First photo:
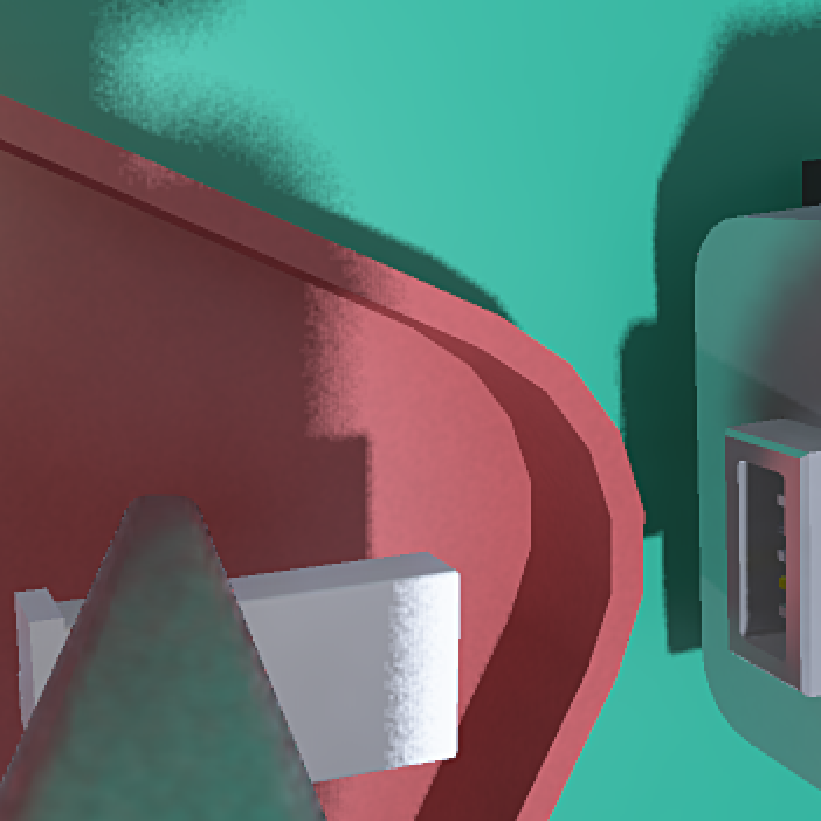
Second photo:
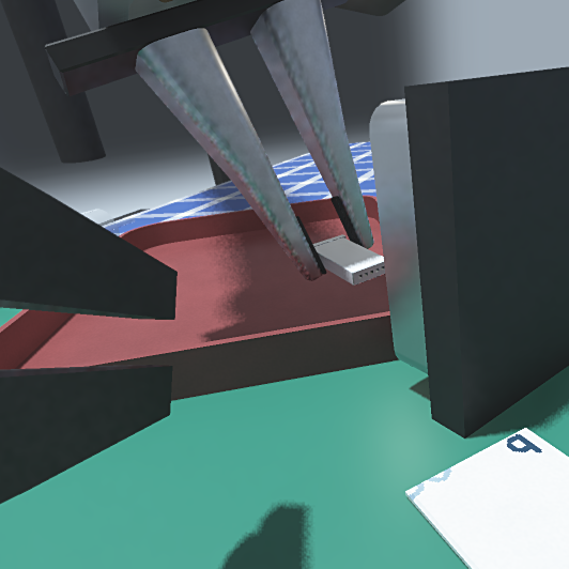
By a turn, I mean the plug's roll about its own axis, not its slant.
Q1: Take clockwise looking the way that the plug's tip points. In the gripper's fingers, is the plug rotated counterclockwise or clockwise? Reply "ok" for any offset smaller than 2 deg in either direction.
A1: counterclockwise

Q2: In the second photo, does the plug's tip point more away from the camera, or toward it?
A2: toward

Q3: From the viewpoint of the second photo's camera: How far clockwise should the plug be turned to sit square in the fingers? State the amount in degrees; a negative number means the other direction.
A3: -11
